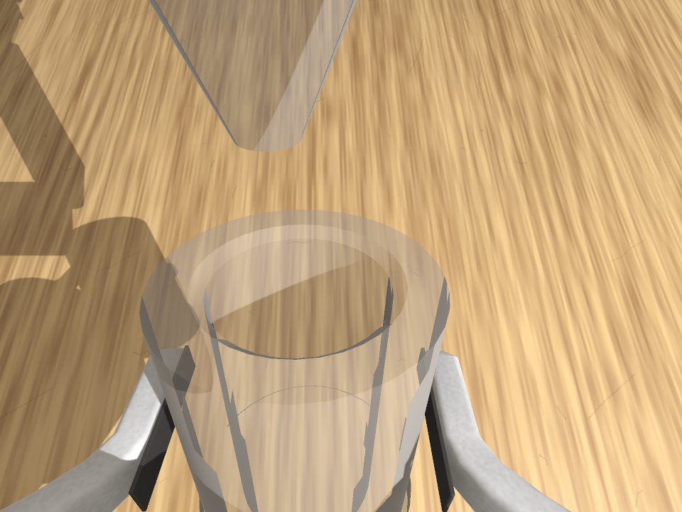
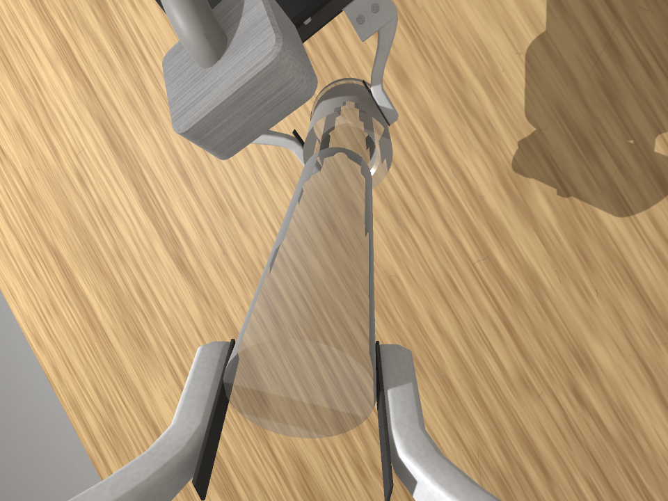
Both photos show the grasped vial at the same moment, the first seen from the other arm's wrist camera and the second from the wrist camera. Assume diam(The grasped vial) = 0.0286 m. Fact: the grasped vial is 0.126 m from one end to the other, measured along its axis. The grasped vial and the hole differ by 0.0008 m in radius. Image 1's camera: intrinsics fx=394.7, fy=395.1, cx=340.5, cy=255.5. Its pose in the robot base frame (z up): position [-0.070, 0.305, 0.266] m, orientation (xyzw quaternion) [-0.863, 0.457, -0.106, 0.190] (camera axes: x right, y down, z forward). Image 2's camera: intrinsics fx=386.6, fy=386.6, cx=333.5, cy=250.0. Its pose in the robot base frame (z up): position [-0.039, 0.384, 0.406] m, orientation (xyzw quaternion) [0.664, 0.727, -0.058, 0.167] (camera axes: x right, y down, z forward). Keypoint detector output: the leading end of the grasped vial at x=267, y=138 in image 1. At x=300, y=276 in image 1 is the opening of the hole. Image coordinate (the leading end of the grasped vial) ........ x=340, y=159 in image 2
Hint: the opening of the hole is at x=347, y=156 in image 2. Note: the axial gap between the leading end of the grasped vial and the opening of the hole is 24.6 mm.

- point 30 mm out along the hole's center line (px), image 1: x=292, y=71
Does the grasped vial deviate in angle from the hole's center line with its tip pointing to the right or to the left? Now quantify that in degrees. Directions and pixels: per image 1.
0 degrees
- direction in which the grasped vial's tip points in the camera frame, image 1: [-0.03, 0.80, 0.60]
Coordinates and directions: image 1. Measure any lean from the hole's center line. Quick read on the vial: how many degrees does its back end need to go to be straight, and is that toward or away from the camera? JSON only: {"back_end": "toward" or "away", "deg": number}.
{"back_end": "away", "deg": 3}
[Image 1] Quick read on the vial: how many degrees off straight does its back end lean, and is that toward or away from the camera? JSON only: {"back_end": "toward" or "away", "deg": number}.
{"back_end": "toward", "deg": 3}
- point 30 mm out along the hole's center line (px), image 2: x=346, y=181
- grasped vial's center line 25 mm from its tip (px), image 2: x=336, y=181
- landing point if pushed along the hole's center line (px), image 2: x=341, y=141
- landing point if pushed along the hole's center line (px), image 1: x=280, y=312
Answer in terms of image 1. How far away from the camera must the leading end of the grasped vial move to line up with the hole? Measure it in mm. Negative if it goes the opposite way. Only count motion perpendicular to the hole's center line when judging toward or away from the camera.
8.1
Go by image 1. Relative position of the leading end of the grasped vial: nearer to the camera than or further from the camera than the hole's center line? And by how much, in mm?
8.1 mm nearer
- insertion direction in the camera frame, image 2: [0.04, -0.58, 0.81]
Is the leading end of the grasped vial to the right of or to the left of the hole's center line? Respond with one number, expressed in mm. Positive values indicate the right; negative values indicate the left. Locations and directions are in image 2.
-3.4
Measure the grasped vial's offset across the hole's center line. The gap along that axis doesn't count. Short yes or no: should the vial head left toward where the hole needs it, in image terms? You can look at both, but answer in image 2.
No
